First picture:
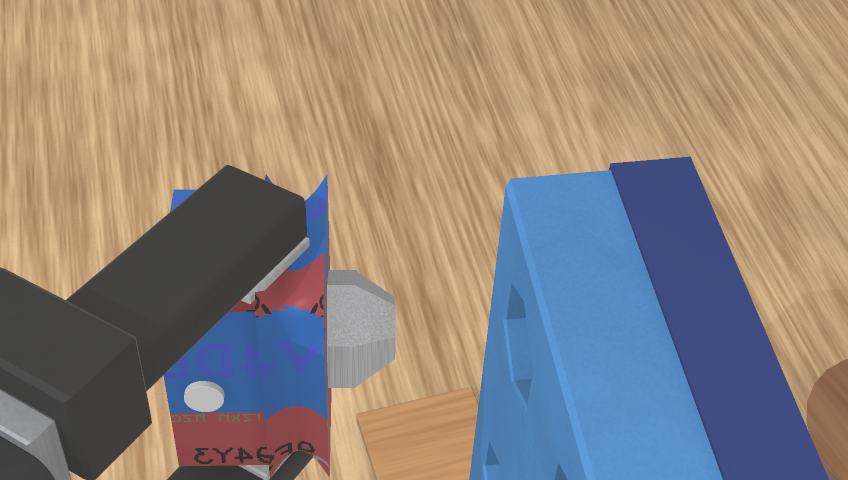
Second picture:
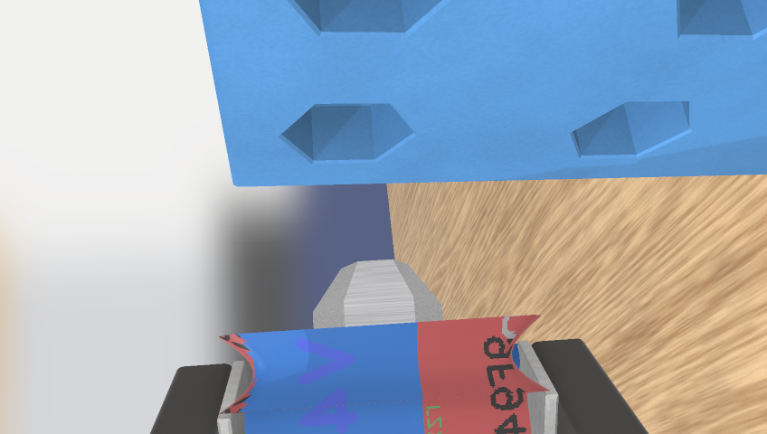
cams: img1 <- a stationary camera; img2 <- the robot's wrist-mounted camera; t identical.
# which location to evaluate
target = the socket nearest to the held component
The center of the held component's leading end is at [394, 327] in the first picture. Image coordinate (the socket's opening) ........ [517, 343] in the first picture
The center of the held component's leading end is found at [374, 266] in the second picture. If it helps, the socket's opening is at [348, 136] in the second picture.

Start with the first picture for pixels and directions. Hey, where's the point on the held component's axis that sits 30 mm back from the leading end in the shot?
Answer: [258, 328]
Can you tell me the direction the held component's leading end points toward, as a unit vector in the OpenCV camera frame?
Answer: [1.00, 0.00, 0.05]
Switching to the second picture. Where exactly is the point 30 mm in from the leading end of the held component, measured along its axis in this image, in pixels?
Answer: [384, 415]
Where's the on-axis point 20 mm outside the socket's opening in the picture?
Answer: [355, 225]
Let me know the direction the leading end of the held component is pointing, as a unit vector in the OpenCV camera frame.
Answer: [-0.07, -0.96, 0.27]
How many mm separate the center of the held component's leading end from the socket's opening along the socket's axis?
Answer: 25 mm
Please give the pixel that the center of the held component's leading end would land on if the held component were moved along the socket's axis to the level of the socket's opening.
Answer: [366, 160]
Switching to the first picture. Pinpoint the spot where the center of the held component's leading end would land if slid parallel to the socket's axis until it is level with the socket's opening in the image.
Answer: [505, 316]
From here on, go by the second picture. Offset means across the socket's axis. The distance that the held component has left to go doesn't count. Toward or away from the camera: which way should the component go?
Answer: Toward the camera
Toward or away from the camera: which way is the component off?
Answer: Away from the camera
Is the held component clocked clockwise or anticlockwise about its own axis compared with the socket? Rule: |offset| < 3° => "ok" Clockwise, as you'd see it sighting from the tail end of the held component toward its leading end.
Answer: anticlockwise
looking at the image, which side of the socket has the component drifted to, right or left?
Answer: right
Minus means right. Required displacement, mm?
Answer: 3 mm
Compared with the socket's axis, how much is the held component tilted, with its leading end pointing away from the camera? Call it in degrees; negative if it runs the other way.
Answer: -6.6
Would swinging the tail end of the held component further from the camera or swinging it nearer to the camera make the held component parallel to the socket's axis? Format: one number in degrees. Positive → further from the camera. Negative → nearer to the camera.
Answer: -6.6
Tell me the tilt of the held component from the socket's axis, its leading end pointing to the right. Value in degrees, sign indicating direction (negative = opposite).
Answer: 0.8
